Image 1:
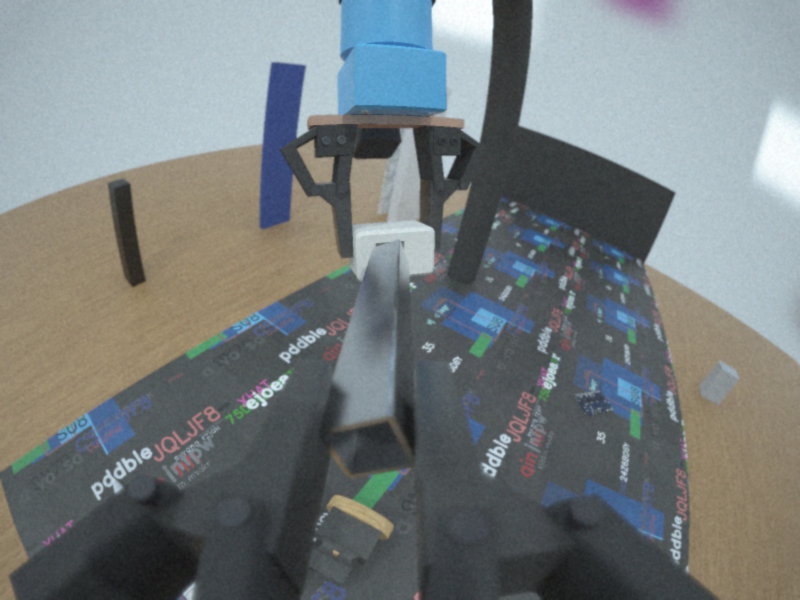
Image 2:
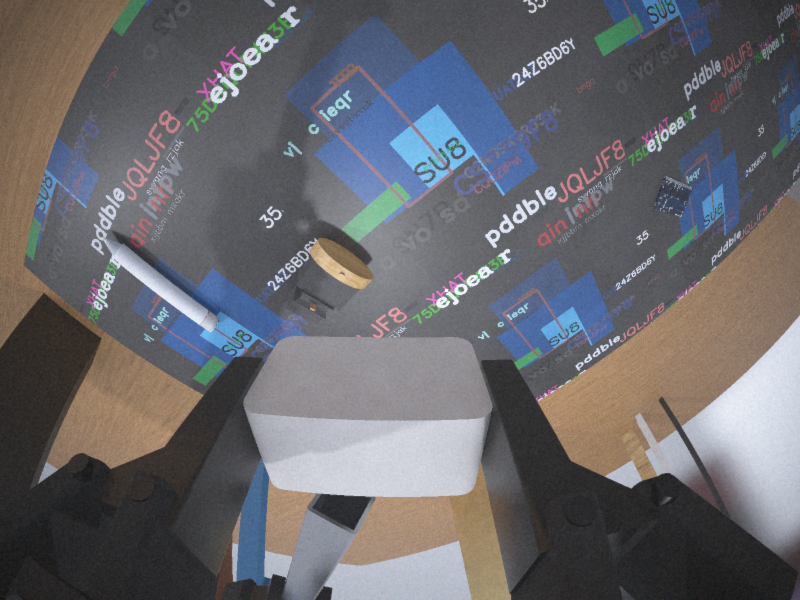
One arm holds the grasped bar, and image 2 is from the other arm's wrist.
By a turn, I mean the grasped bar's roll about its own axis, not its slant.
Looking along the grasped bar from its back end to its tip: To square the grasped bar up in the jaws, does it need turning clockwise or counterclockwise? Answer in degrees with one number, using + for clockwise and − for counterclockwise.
19

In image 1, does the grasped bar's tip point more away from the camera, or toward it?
Away

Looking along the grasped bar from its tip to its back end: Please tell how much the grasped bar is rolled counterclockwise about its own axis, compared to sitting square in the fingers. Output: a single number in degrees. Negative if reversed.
-19

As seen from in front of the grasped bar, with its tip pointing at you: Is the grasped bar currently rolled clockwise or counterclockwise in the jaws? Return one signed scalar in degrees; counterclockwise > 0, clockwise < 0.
-19

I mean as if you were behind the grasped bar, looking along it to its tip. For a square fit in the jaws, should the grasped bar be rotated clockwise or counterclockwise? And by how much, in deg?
19° clockwise
